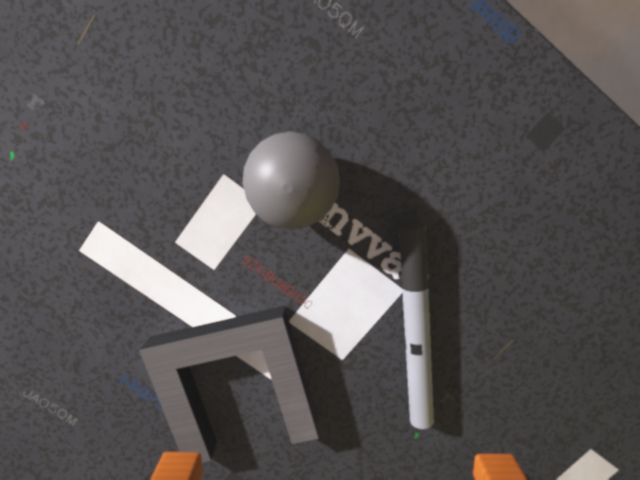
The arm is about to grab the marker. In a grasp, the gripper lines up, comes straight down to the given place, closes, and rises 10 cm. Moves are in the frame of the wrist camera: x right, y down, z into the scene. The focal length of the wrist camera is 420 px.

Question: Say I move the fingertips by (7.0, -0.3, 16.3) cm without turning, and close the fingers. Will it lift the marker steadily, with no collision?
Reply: Yes

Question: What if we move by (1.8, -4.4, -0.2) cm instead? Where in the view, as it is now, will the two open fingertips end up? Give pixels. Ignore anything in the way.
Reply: (271, 299) and (547, 300)

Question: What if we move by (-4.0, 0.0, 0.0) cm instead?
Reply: (54, 462) and (324, 464)

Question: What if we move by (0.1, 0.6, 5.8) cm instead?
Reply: (246, 400) and (423, 401)

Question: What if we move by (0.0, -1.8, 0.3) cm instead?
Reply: (206, 390) and (469, 391)
